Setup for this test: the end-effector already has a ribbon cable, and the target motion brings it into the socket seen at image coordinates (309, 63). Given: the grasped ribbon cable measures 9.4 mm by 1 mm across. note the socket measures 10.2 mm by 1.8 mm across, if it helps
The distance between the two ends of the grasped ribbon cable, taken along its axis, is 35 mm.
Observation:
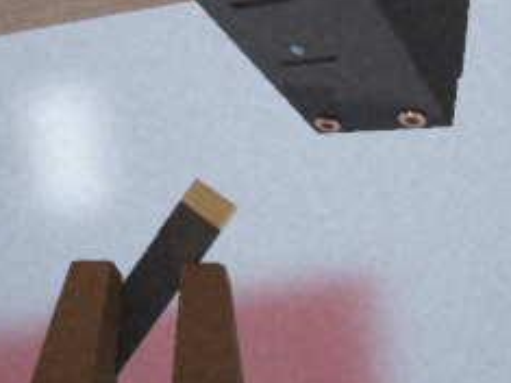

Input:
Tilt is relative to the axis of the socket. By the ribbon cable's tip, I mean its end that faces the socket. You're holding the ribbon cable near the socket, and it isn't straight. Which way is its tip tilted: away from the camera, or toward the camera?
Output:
toward

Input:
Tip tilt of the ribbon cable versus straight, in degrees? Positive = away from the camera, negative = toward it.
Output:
-17.0°

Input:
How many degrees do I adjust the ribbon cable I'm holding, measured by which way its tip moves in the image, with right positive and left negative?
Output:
-18.7°

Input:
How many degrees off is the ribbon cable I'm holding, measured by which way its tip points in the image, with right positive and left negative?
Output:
18.7°

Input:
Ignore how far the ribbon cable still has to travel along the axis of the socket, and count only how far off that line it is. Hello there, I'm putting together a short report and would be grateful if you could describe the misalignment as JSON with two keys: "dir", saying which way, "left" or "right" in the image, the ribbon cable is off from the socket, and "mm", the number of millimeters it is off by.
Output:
{"dir": "left", "mm": 8}
